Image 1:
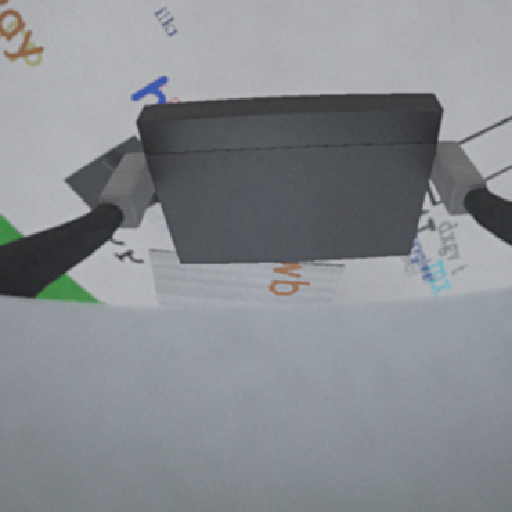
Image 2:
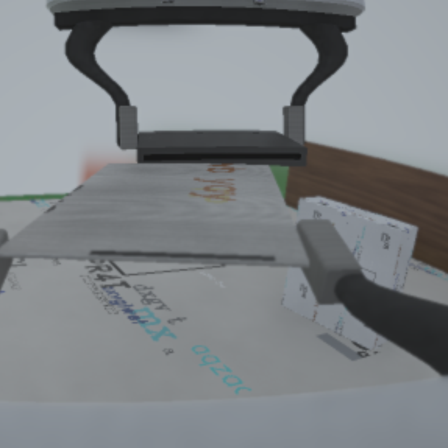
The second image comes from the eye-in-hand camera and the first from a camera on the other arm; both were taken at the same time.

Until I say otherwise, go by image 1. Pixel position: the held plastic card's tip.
(247, 258)
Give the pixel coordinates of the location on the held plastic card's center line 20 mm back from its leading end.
(243, 300)
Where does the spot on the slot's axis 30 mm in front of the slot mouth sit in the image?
(297, 312)
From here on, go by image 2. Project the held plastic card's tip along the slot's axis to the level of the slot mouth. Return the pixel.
(186, 161)
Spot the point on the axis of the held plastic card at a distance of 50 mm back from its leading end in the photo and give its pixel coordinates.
(169, 202)
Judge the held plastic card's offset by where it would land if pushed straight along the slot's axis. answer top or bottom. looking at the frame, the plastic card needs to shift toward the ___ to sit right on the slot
top
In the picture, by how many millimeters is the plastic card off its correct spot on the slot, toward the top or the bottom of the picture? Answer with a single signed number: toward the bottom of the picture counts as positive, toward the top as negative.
+2 mm
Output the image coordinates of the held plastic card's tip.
(187, 164)
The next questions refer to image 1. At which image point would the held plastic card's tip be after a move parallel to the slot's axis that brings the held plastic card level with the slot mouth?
(245, 247)
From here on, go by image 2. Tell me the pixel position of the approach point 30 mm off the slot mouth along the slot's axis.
(240, 175)
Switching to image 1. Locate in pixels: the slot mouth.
(295, 251)
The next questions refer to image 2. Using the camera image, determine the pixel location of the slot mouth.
(224, 156)
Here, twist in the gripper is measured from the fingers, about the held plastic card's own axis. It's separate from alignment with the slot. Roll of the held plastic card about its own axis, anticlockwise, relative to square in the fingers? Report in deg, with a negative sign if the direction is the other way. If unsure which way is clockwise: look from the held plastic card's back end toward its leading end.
0
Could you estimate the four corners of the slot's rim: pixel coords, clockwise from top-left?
(143, 154), (300, 153), (300, 159), (144, 161)
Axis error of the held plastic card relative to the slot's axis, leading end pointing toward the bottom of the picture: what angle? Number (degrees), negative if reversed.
1
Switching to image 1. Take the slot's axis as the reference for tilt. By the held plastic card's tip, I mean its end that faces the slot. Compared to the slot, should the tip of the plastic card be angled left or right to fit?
Left.
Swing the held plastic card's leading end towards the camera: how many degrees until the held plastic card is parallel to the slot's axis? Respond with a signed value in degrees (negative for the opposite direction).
0
